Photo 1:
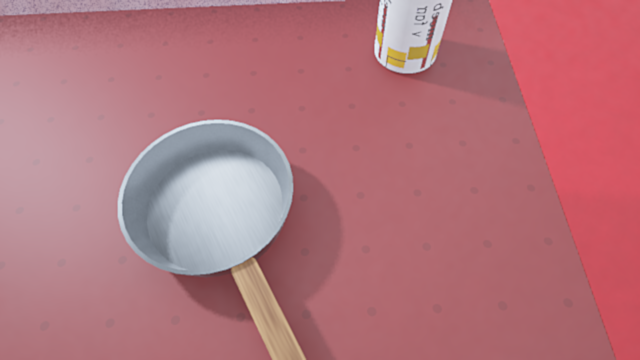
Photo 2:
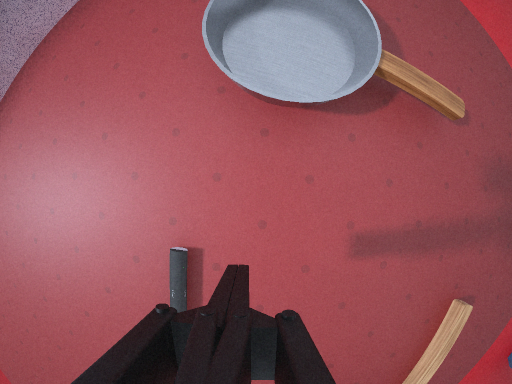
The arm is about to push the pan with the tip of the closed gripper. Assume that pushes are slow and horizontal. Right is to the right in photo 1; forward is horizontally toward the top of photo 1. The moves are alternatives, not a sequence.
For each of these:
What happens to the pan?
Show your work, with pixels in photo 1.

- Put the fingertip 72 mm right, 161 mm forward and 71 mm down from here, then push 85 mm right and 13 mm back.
Center of mass: (216, 208)
Path: (132, 168) to (212, 178)
Looking along the push, its line passes 34 mm left of the center of mass.
Pushing on the left turns it clockwise.
Answer: It slides, and turns clockwise by about 25° (seen from above).

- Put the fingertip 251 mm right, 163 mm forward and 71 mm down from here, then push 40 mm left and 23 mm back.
Center of mass: (216, 208)
Path: (305, 165) to (265, 185)
Looking along the push, its line passes 1 mm right of the center of mass.
That leaves almost no lever to turn it.
Answer: It slides along with almost no turn.

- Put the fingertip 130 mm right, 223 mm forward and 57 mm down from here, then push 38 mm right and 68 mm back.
Center of mass: (216, 208)
Path: (193, 111) to (221, 166)
Looking along the push, its line passes 23 mm left of the center of mass.
Pushing on the left turns it clockwise.
Answer: It slides, and turns clockwise by about 10° (seen from above).
